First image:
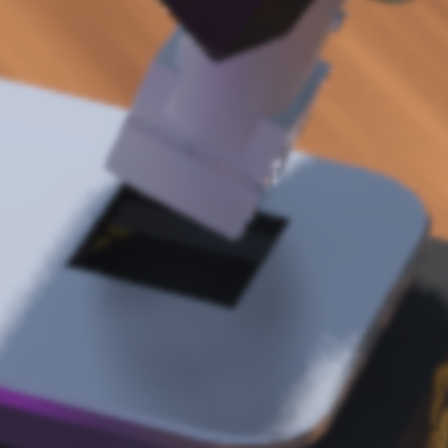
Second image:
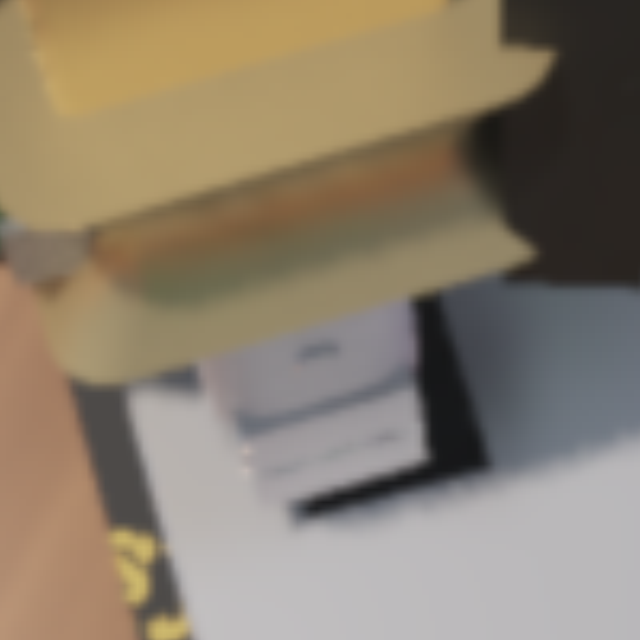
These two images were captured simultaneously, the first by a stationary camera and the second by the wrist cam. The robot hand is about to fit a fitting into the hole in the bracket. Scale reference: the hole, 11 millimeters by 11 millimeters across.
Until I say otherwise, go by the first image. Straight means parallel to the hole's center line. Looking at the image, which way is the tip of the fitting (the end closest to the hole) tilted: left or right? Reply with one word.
left
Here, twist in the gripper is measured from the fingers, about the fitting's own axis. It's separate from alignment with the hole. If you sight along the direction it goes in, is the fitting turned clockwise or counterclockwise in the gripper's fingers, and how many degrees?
Counterclockwise, 22 degrees
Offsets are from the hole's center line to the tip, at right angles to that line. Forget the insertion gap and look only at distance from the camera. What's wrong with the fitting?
Too far from the camera.
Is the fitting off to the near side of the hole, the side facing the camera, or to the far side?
far
